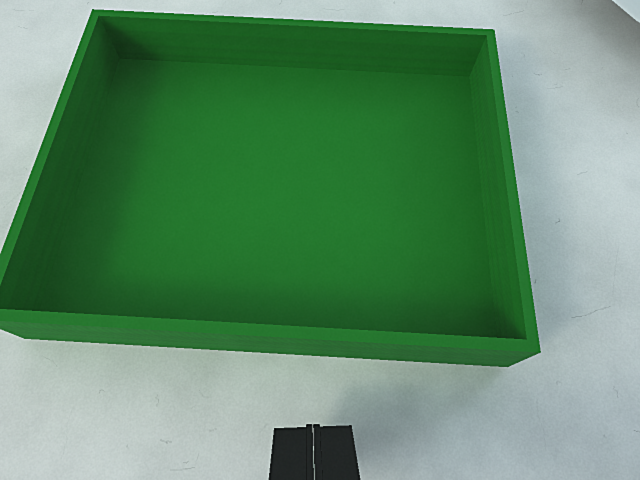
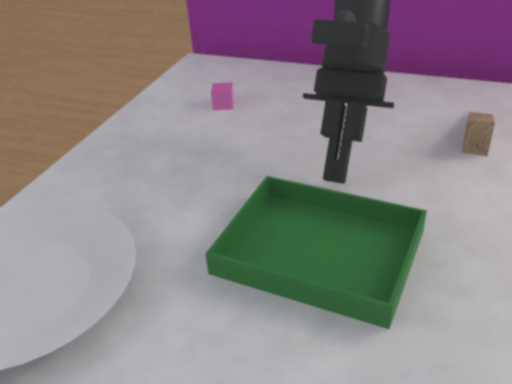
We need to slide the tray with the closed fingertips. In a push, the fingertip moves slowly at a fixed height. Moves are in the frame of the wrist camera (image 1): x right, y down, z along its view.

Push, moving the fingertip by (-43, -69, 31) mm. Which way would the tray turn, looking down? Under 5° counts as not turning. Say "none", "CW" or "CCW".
CW

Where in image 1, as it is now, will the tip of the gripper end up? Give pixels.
(204, 239)

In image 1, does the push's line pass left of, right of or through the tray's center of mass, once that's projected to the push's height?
Left of it

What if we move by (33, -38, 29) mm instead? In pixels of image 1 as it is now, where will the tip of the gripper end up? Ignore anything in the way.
(400, 319)

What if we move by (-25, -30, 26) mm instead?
(249, 342)
